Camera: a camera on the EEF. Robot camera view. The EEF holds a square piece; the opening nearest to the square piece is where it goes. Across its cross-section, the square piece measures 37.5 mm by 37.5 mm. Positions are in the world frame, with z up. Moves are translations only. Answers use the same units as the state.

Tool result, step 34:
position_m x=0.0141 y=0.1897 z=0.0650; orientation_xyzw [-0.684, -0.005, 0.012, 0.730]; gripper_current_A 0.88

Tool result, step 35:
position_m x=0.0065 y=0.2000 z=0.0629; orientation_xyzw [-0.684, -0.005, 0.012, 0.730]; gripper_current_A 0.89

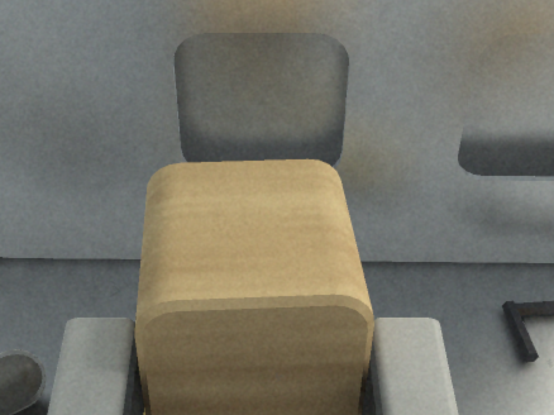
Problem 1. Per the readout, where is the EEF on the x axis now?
0.0065
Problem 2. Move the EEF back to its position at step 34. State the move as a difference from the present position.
x=0.0076 y=-0.0103 z=0.0021
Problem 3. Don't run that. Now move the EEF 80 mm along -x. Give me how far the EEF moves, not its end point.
x=-0.0800 y=0.0000 z=0.0000
